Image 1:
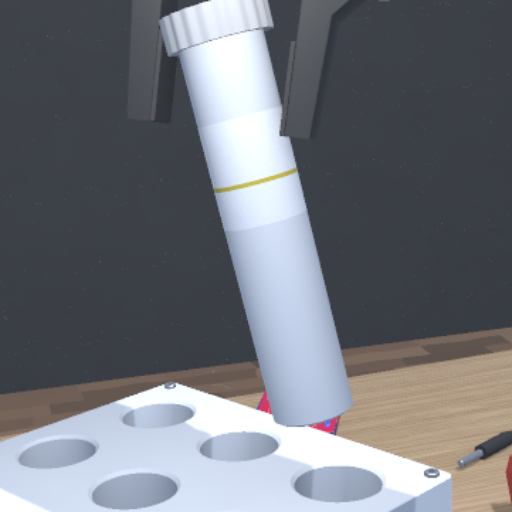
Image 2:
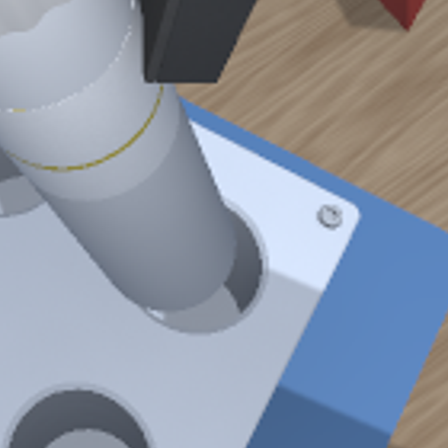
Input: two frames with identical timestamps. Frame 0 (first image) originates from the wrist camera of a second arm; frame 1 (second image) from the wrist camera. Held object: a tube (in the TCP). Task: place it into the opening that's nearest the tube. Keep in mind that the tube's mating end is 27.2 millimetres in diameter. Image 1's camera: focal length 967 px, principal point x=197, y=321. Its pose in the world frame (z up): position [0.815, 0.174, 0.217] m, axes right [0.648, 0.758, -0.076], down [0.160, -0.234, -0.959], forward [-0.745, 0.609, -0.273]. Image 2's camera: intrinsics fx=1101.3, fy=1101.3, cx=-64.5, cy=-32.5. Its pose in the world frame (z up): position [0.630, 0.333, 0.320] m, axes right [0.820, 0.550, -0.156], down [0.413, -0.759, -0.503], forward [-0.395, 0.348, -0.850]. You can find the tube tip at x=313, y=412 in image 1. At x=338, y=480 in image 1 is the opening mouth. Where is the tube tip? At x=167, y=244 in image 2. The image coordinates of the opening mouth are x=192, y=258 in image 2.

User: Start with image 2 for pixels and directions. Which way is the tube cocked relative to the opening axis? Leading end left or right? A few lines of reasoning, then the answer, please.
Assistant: Leading end at x=167, y=244
50 mm back along its center line: x=113, y=154
If it were straight, that would be at x=174, y=155
The difference has a component of 60.9 px left
At about 6.23 px/mm, that's 60.9 / 6.23 = 9.8 mm
Its rear end leans asin(9.8 / 50) = 11° that way, so its leading end points right
So: Right
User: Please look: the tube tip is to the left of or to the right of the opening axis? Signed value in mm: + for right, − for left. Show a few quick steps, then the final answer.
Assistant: Leading end at x=167, y=244, opening at x=192, y=258
Gap along the axis ≈ 26.4 mm
Pushed straight in, it lands at x=164, y=279
Its miss has a component of 25.2 px left
Scale that way ≈ 4.65 px/mm
Offset = 25.2 / 4.65 = 5.4 mm
So: -5.4
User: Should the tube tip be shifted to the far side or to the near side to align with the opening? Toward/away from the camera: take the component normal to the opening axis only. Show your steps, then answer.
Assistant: Image 2: leading end at x=167, y=244, opening at x=192, y=258
Image 1: leading end at x=313, y=412, opening at x=338, y=480
Let g be the gap along the axis, d the offset away from image 2's camera, and s the offset to the right in image 2
s ≈ -5.4 mm
In image 2 it looks 1.7 mm out along the axis: 0.27 g + 0.96 d + 0.04 s = 1.7
In image 1 it looks 22.5 mm out along the axis: 0.9 g + 0.4 d - 0.16 s = 22.5
Solving: g = 26.5 mm, d = -5.4 mm
So: Far side
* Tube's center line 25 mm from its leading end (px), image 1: x=296, y=342
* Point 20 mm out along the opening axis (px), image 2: x=196, y=232
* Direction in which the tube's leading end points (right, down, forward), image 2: [0.35, 0.50, 0.80]
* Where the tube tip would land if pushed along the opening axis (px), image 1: x=317, y=485
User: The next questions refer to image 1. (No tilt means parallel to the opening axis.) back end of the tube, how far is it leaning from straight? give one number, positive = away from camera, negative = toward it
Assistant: +3°
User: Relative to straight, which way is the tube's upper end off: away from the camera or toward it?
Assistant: Its upper end is off away from the camera.
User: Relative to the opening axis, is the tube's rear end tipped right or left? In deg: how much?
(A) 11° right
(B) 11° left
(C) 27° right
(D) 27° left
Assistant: B
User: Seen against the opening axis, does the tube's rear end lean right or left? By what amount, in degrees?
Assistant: 11° left
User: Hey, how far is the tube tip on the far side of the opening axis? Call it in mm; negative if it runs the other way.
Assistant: -3.1
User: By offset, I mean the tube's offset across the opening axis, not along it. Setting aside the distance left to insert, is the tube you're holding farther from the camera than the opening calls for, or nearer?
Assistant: Nearer
